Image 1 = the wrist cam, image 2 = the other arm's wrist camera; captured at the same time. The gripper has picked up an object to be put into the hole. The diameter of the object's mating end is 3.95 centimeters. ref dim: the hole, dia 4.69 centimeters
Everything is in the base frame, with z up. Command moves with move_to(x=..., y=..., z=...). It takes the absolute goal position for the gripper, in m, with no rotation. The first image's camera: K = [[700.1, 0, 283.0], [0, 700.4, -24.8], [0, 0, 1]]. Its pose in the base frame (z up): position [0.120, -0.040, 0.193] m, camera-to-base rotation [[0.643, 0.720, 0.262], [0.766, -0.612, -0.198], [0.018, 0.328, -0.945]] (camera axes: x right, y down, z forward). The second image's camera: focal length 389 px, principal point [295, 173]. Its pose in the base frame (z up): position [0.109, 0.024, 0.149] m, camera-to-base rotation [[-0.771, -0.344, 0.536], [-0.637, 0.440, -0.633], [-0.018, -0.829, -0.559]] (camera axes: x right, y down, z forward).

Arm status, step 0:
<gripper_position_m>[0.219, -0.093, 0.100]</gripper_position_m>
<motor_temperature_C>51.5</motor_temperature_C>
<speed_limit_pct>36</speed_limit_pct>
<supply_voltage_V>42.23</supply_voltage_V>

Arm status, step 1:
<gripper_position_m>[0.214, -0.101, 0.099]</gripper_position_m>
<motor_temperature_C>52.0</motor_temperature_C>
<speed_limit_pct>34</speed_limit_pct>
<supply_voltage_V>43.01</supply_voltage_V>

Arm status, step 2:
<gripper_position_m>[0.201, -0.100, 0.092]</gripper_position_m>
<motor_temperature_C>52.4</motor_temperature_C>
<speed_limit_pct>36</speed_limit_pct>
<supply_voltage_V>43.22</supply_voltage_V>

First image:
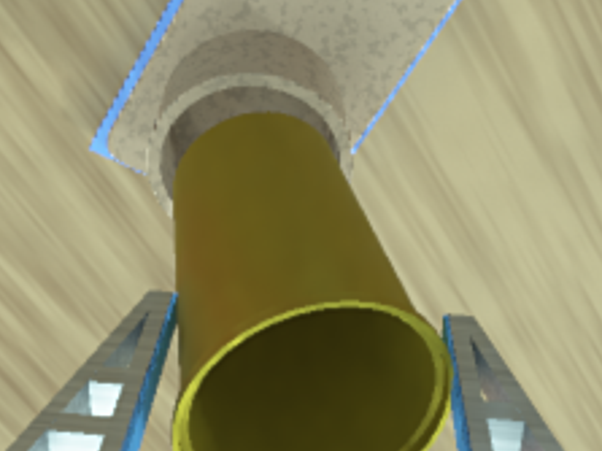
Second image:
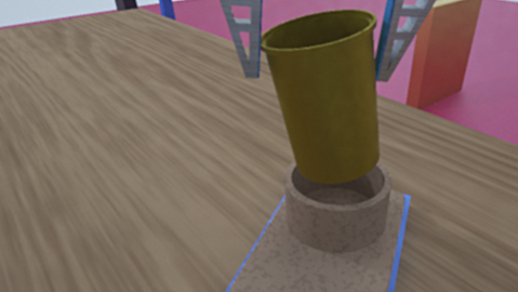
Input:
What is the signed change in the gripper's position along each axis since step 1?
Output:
[-0.013, 0.001, -0.007]
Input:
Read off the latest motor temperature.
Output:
52.4 C
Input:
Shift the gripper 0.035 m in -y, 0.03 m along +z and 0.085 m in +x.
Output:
move_to(x=0.286, y=-0.135, z=0.122)
